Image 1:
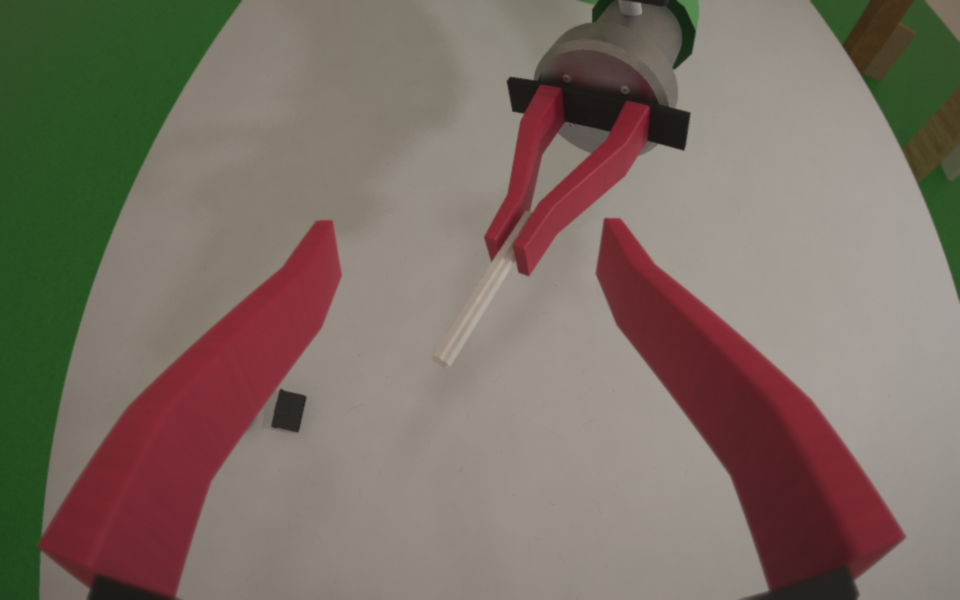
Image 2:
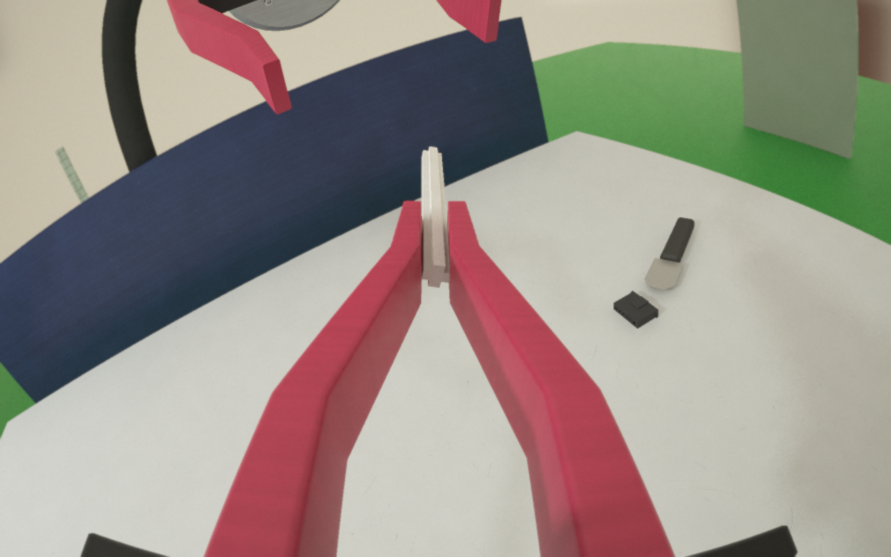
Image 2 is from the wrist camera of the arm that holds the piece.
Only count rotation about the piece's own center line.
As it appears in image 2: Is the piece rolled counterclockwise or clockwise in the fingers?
Clockwise
